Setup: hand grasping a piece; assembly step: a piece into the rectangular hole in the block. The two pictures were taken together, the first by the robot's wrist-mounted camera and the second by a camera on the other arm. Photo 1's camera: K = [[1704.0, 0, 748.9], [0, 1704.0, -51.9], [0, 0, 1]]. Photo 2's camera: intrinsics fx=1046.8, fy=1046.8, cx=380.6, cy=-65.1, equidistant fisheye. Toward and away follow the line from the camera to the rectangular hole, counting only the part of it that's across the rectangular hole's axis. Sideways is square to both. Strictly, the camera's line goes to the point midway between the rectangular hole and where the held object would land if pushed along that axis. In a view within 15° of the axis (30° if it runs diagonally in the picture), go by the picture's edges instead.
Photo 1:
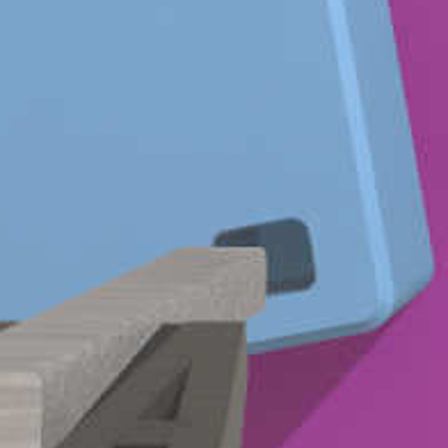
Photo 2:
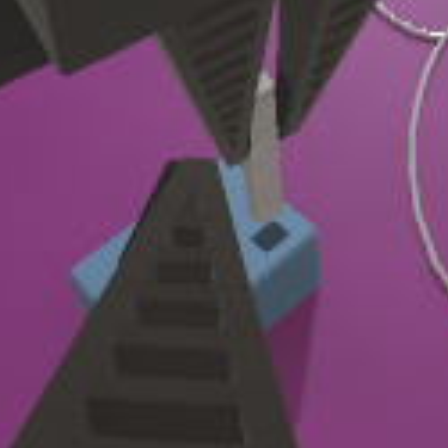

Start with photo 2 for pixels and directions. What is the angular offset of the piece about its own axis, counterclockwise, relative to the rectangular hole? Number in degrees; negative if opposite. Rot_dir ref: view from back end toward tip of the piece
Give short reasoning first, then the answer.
Across its tip, its midline runs from (252, 218) to (278, 204)
Matched to the rectangular hole, that would run from (254, 220) to (276, 202)
So it's rolled about 11° clockwise
=> -11
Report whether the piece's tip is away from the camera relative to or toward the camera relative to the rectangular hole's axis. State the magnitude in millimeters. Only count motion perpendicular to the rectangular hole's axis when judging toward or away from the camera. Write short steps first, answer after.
Photo 2: tip at (265, 211), rectangular hole at (270, 236)
Photo 1: tip at (220, 279), rectangular hole at (262, 262)
Let g be the gap along the axis, d the offset away from photo 2's camera, and s the offset to the right in photo 2
s ≈ -0.5 mm
In photo 2 it looks 7.5 mm out along the axis: 0.58 g + 0.81 d = 7.5
In photo 1 it looks 4.2 mm out along the axis: 0.26 g - 0.76 d - 0.6 s = 4.2
Solving: g = 13.6 mm, d = -0.5 mm
=> toward, 0.5 mm
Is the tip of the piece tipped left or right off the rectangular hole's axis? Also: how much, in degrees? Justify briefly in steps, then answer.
Tip at (265, 211)
30 mm back along its center line: (259, 148)
If it were straight, that would be at (257, 145)
The difference has a component of 1.3 px right
At about 3.69 px/mm, that's 1.3 / 3.69 = 0.4 mm
Its back end leans asin(0.4 / 30) = 1° that way, so its tip points left
=> left, 1 deg
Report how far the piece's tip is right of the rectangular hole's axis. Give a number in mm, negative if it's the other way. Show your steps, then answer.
Tip at (265, 211), rectangular hole at (270, 236)
Gap along the axis ≈ 13.5 mm
Pushed straight in, it lands at (268, 237)
Its miss has a component of 1.8 px left
Scale that way ≈ 3.31 px/mm
Offset = 1.8 / 3.31 = 0.5 mm
=> -0.5
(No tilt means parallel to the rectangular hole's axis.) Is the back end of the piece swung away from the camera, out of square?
No
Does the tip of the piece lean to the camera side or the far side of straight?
It leans to the far side, by 2°.
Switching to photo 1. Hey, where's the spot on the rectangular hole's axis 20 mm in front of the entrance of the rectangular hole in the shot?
(208, 286)
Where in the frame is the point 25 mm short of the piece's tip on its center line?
(134, 328)
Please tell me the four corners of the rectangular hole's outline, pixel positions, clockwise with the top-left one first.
(208, 235), (304, 217), (316, 288), (220, 307)
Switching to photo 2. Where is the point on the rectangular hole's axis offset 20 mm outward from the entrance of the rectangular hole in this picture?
(265, 196)
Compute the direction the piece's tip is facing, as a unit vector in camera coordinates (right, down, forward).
[-0.03, 0.76, 0.65]
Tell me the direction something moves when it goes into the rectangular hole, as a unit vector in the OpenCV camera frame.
[-0.01, 0.78, 0.62]
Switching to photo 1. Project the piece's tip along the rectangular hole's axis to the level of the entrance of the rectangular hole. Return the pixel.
(255, 263)
